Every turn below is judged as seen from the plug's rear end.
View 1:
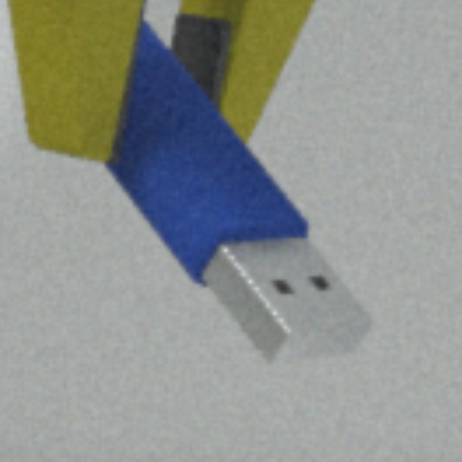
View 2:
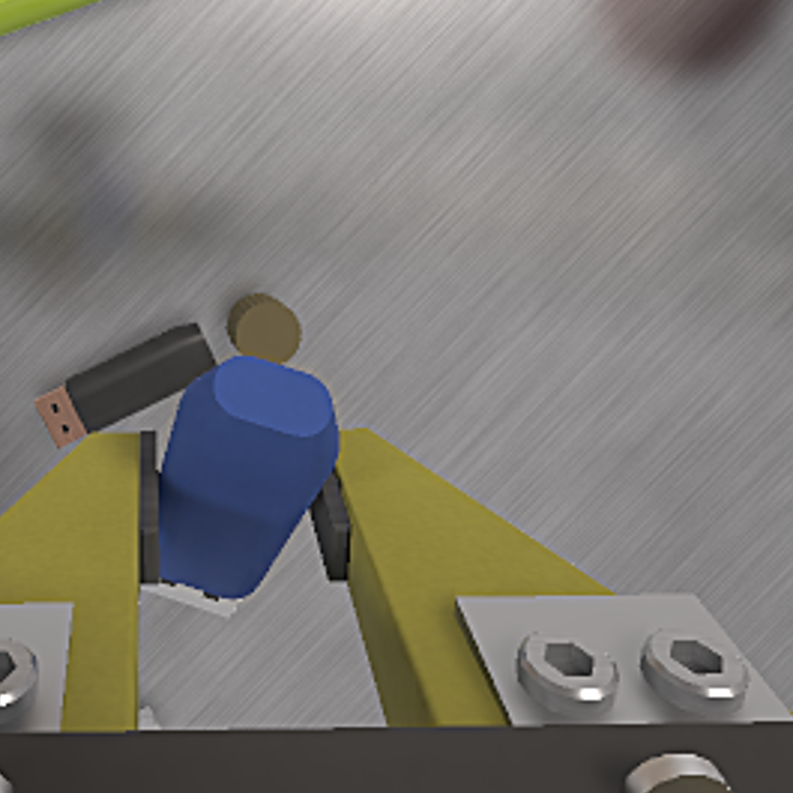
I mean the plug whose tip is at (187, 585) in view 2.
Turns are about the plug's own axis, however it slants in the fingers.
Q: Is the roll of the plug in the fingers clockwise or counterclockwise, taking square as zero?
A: clockwise
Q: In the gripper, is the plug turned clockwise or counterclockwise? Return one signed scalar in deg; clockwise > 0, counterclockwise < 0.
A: 17
